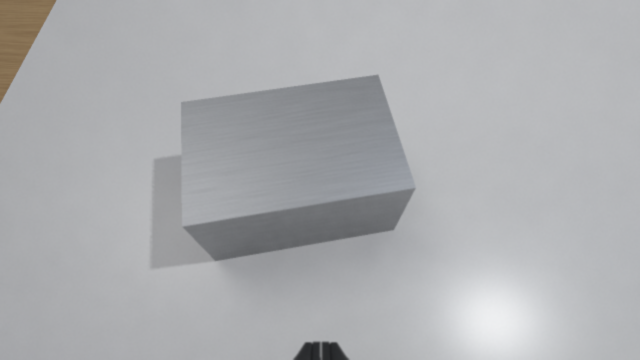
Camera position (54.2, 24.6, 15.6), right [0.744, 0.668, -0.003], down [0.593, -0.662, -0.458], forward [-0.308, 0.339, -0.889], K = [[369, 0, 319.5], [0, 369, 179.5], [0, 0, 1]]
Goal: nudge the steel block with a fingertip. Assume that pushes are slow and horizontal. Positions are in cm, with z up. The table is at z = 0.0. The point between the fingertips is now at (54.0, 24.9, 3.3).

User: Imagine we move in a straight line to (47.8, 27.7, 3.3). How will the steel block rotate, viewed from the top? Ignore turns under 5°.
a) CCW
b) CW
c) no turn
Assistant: b
